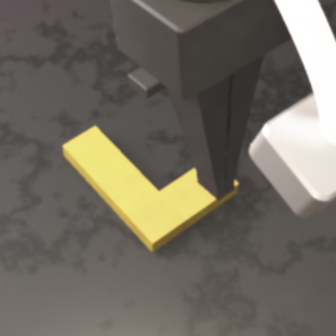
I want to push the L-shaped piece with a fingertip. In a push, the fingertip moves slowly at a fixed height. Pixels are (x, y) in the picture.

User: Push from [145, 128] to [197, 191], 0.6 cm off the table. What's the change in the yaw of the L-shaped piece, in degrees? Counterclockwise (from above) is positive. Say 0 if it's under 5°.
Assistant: -19
